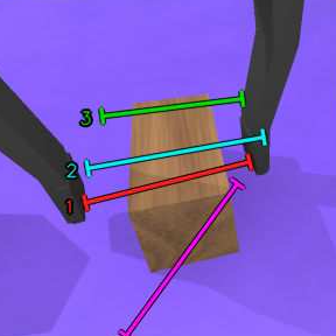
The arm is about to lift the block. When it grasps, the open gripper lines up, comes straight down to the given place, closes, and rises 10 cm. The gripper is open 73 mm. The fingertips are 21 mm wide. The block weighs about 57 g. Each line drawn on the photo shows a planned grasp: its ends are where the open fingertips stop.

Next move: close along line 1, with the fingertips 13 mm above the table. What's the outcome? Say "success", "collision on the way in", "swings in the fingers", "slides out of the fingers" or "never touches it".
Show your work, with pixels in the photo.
Open fingertips: [85, 202] and [249, 162]
Way in: clear.
The fingers overlap it by 22 mm from their tips.
Width at the pads: 36 mm
Once gripped, the pads press on it head-on.
Weight: about 57 g
Center of mass: [182, 173], 2 mm horizontally from the middle of where it's gripped
The pads can hold that.
Answer: success
